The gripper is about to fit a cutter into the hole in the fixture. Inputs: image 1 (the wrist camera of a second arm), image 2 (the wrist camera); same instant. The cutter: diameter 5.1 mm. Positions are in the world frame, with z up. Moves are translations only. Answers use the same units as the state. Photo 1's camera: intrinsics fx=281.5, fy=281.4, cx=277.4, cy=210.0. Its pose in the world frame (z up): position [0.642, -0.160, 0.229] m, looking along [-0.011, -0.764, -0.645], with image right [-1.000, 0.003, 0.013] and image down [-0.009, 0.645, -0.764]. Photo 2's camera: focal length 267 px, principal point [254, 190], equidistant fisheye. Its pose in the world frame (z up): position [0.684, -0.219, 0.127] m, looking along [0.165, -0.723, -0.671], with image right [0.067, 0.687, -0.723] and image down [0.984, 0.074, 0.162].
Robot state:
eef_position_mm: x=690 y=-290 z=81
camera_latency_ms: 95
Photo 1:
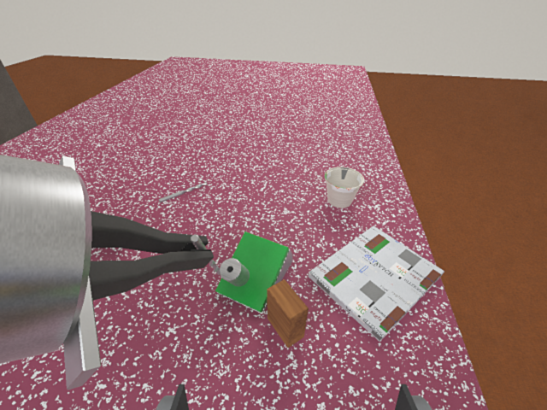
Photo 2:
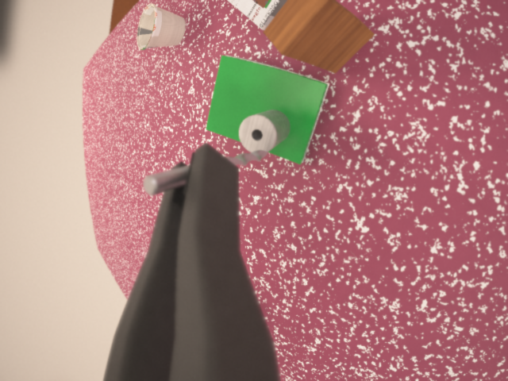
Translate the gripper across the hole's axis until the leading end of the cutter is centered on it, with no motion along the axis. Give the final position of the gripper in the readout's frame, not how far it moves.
x=682 y=-292 z=84

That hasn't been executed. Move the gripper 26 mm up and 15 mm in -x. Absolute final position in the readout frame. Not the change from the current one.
x=675 y=-290 z=107

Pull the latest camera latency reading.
95 ms
